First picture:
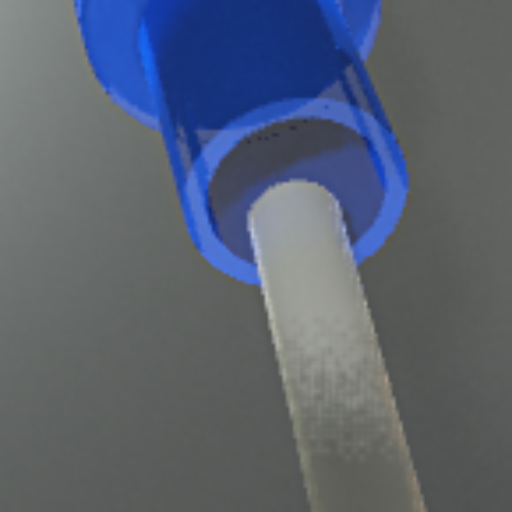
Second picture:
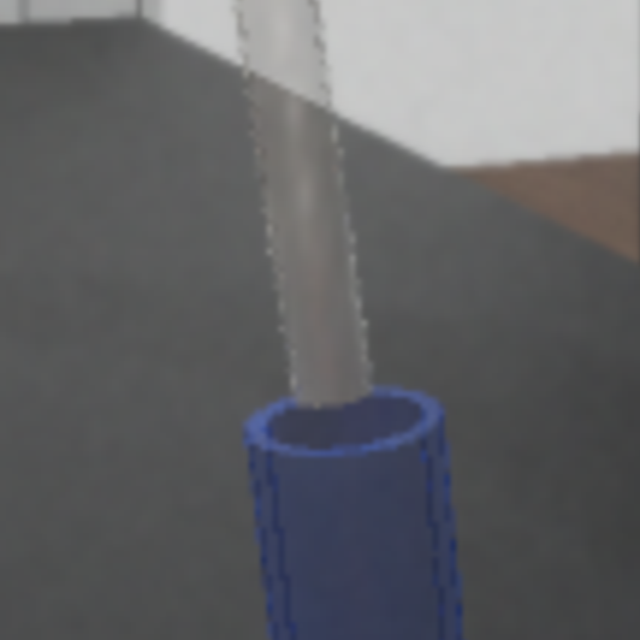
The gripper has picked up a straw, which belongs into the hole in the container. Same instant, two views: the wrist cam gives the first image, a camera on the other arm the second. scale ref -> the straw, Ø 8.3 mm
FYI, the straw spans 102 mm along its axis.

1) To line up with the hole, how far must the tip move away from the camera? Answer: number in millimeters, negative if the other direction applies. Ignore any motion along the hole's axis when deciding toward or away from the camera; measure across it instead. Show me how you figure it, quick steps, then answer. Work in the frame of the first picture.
The first picture: tip at (294, 218), hole at (297, 195)
The second picture: tip at (333, 394), hole at (344, 420)
Let g be the gap along the axis, d the offset away from the first picture's camera, and s the offset to the right in the first picture
s ≈ -0.9 mm
In the first picture it looks 1.9 mm out along the axis: 0.57 g + 0.82 d = 1.9
In the second picture it looks 2.8 mm out along the axis: 0.94 g - 0.2 d - 0.27 s = 2.8
Solving: g = 2.8 mm, d = 0.4 mm
=> -0.4
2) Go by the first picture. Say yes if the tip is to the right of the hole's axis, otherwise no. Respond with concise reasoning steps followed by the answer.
Tip at (294, 218), hole at (297, 195)
Gap along the axis ≈ 2.8 mm
Pushed straight in, it lands at (288, 201)
Its miss has a component of 10.2 px to the left
Scale that way ≈ 11.0 px/mm
Offset = 10.2 / 11.0 = 0.9 mm
=> No
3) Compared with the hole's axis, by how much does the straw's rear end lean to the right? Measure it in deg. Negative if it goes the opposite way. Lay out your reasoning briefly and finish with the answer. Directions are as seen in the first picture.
Tip at (294, 218)
30 mm back along its center line: (348, 433)
If it were straight, that would be at (365, 425)
The difference has a component of 18.2 px to the left
At about 12.73 px/mm, that's 18.2 / 12.73 = 1.4 mm
Its rear end leans asin(1.4 / 30) = 3° that way, so its tip points to the right
=> -3
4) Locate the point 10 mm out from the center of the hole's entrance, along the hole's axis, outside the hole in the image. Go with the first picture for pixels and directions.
(318, 256)
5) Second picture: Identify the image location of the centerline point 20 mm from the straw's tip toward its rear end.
(305, 205)
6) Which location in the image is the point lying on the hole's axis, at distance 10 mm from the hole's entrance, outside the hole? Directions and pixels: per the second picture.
(334, 328)
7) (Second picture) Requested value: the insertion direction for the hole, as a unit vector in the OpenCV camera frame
[0.10, 0.90, 0.42]
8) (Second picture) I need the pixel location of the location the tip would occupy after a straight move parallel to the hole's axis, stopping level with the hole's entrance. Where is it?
(335, 419)
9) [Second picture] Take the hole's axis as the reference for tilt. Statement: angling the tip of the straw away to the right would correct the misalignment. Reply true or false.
false
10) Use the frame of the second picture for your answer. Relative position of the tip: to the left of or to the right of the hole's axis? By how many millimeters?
0.9 mm left
